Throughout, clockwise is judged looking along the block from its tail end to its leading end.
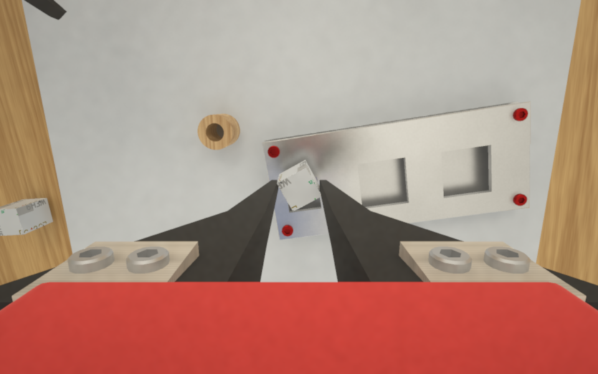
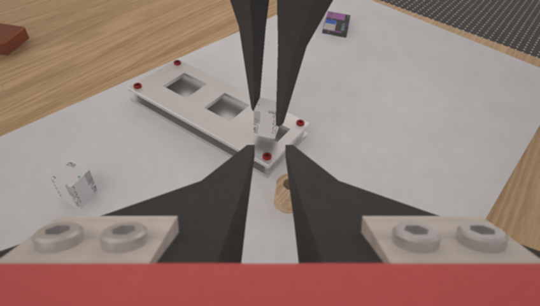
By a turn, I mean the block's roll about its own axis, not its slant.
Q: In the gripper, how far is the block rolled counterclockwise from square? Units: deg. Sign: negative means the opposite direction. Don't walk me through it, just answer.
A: 29

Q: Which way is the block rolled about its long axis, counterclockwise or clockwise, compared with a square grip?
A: counterclockwise

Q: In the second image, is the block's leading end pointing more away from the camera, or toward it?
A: away
